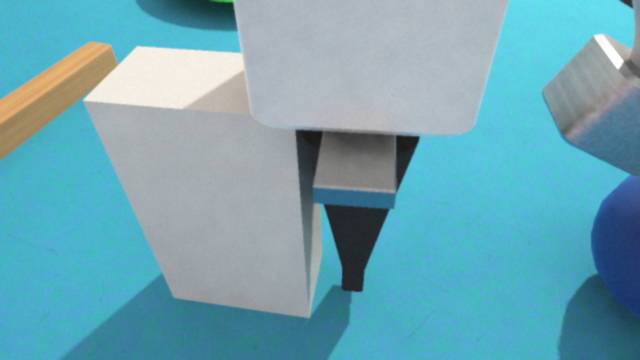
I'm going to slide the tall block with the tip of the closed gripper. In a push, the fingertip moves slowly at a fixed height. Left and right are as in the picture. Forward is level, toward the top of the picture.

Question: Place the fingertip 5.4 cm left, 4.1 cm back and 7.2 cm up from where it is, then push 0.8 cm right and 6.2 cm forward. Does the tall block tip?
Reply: Yes

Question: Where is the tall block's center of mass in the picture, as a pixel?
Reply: [233, 198]
